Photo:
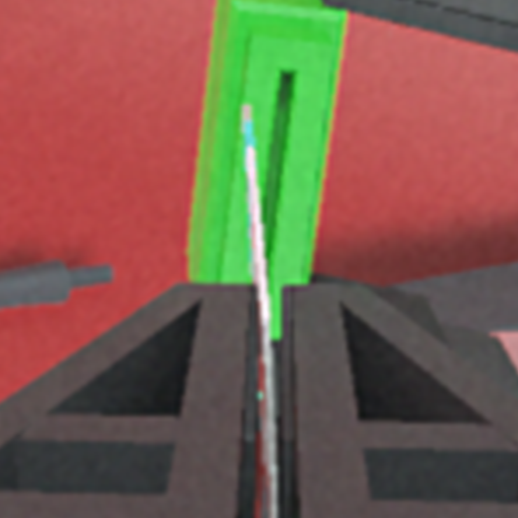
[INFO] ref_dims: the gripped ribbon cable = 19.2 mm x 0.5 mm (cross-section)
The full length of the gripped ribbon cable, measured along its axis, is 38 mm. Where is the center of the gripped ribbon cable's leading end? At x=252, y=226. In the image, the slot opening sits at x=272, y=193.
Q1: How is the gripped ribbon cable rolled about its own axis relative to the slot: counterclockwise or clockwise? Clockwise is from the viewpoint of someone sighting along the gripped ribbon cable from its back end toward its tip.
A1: Counterclockwise
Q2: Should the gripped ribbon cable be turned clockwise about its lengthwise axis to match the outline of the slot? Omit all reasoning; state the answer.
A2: Yes
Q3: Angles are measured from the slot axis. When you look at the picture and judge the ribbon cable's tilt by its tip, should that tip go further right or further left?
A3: The tip should go further left.
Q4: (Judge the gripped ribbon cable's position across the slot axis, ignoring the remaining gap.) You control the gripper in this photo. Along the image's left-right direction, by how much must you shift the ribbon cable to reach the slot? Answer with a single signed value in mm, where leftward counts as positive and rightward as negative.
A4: -2.1 mm
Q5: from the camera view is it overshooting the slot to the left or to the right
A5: to the left
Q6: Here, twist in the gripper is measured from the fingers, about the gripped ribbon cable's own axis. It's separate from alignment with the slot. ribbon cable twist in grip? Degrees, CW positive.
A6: -4°
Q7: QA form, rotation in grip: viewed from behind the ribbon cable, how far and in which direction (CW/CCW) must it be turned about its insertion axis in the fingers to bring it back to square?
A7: 4° CW
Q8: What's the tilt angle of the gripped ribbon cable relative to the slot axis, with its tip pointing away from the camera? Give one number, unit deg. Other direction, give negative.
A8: -1
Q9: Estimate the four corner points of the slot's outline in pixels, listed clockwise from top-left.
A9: x=280, y=71, x=297, y=73, x=265, y=308, x=249, y=306
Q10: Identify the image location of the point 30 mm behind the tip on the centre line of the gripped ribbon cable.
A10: x=267, y=406
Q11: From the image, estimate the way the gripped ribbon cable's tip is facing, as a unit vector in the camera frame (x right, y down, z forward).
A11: [-0.05, -0.41, 0.91]
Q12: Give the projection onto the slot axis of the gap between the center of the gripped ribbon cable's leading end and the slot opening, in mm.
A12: 8.3 mm
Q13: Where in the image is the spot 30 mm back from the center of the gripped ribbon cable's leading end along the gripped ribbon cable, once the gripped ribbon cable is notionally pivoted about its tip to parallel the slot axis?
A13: x=283, y=392
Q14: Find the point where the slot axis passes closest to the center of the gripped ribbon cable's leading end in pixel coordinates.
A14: x=280, y=227
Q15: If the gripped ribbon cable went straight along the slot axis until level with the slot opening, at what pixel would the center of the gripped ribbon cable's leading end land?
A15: x=245, y=192
